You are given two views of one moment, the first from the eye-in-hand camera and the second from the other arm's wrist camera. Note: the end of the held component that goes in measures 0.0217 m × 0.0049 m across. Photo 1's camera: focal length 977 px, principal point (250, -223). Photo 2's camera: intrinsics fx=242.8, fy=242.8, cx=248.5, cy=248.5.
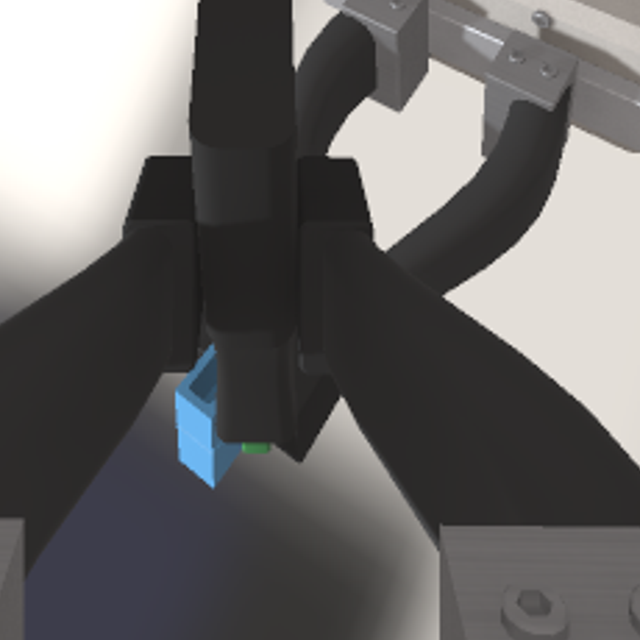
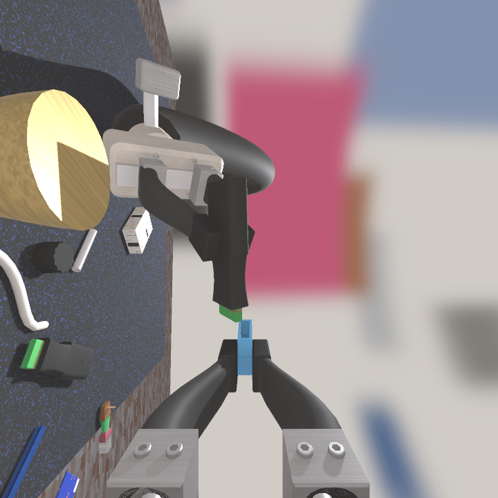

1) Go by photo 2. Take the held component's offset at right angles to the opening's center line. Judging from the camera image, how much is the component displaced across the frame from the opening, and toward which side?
9.6 mm toward the left
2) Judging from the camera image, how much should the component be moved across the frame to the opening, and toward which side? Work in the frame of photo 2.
9.6 mm toward the right
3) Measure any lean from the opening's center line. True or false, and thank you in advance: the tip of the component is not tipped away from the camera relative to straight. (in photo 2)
True
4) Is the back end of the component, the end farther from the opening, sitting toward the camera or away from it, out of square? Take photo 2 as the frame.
Away from it
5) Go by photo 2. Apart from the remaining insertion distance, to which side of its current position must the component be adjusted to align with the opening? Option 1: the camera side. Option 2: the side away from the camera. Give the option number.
1
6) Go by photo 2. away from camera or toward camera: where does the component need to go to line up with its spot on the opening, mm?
toward camera, 6.4 mm
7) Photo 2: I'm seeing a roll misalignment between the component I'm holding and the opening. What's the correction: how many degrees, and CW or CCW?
36.0° CW
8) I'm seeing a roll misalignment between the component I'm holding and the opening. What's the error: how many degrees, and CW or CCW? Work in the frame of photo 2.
36.0° CCW
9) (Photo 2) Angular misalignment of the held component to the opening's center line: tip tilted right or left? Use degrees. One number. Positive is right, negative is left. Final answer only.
+1.2
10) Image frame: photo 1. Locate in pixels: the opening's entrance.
(234, 350)
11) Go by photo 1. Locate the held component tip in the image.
(257, 389)
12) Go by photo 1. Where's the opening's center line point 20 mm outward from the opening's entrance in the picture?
(233, 283)
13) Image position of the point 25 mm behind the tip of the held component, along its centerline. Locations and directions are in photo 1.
(254, 311)
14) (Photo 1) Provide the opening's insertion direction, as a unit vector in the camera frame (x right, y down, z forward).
[0.01, 0.89, 0.46]
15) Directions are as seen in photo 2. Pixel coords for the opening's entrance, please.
(245, 328)
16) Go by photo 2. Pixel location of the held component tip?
(230, 316)
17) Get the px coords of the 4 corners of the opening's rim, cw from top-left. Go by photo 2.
(241, 320), (249, 320), (249, 337), (240, 337)
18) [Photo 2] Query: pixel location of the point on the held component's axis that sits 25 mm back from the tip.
(229, 279)
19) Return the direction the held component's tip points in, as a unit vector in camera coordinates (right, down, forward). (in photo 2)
[0.02, 0.99, 0.10]
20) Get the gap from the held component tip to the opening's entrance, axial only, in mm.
5.2
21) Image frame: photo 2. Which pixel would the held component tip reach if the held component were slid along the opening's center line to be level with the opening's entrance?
(230, 324)
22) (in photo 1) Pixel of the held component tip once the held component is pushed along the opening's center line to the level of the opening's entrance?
(257, 406)
